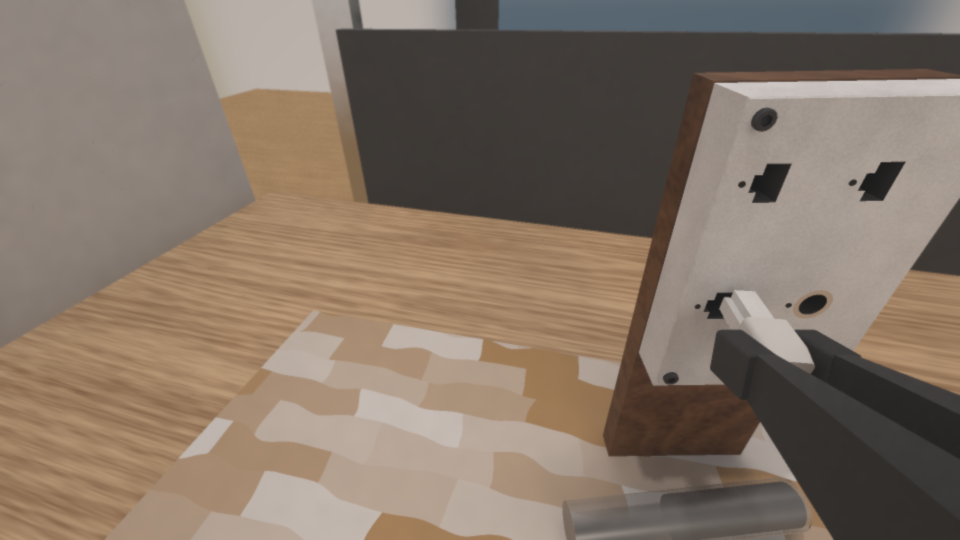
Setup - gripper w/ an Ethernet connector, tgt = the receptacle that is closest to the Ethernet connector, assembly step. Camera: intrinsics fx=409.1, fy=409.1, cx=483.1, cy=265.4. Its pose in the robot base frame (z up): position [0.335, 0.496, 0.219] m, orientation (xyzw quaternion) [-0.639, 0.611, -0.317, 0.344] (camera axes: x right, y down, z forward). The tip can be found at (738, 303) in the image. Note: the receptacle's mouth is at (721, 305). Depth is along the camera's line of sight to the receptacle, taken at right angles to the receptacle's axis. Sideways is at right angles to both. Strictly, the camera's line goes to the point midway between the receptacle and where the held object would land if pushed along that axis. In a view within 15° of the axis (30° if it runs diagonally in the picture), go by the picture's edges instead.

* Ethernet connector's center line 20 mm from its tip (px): (764, 345)
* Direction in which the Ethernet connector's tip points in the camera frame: [0.11, -0.55, 0.82]
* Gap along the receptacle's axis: 2.4 mm
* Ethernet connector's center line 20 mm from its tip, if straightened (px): (772, 346)
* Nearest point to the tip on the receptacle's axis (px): (725, 310)
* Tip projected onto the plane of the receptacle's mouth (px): (734, 299)
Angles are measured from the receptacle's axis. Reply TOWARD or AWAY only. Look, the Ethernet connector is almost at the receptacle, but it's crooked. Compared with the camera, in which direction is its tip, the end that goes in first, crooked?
AWAY
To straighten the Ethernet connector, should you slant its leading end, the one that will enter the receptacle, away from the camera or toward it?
toward
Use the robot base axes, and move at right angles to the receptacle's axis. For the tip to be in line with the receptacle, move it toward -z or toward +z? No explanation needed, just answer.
-z
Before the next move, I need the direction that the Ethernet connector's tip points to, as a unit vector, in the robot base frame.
[1.00, -0.06, -0.01]
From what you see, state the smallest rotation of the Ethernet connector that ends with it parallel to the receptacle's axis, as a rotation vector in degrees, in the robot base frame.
[0, 0, 7]
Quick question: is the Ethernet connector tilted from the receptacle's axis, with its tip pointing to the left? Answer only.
No
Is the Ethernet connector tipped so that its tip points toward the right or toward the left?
Its tip points toward the right.
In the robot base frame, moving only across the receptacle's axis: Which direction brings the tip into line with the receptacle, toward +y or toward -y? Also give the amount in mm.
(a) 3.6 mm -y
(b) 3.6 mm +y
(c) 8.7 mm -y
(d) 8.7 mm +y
b
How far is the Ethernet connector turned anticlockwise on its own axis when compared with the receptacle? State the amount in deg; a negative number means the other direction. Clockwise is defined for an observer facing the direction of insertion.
-1
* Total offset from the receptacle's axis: 4.6 mm
